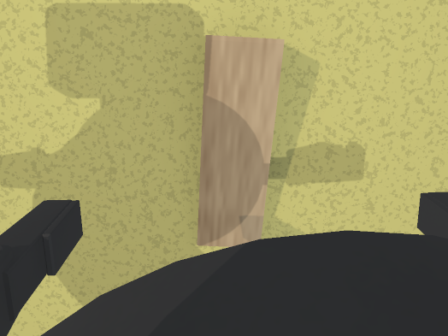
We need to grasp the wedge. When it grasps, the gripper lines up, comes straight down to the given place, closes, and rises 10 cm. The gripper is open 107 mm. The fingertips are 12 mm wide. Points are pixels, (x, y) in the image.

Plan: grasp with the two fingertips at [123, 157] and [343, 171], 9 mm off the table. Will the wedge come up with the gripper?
Yes.
